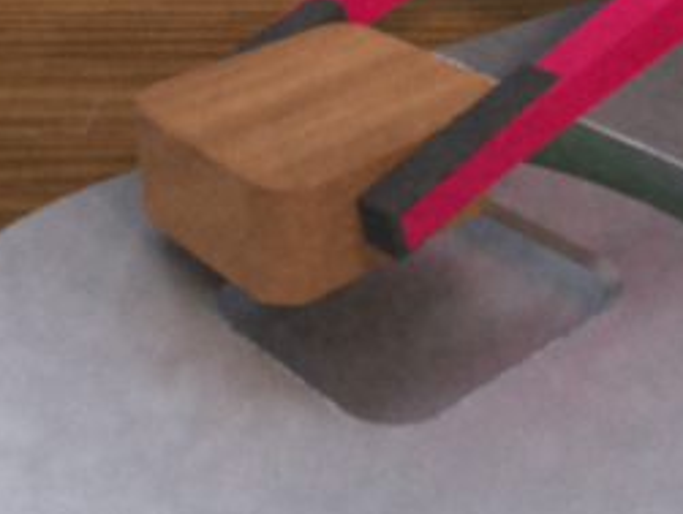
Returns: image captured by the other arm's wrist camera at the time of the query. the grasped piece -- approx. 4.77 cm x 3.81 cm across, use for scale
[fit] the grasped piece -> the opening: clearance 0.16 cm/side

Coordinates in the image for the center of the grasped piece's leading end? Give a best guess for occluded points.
(316, 204)
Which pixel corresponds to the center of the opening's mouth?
(412, 283)
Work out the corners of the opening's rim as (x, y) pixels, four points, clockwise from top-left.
(192, 286), (429, 177), (633, 280), (389, 433)
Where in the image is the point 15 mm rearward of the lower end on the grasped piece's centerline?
(318, 121)
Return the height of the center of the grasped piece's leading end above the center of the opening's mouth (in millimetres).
4.2
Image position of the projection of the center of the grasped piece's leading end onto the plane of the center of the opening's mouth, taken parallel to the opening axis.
(316, 227)
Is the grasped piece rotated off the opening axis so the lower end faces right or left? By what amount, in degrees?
1 deg left
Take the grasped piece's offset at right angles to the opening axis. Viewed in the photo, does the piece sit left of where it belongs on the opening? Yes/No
Yes
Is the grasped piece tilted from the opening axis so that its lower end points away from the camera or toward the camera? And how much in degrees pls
2 deg away
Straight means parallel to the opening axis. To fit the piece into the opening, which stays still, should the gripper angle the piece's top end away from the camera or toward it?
Angle the top end 2 degrees away from the camera.
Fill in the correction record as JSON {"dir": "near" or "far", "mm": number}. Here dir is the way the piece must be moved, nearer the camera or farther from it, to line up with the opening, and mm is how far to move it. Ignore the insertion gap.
{"dir": "near", "mm": 14.9}
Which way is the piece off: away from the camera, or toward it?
away
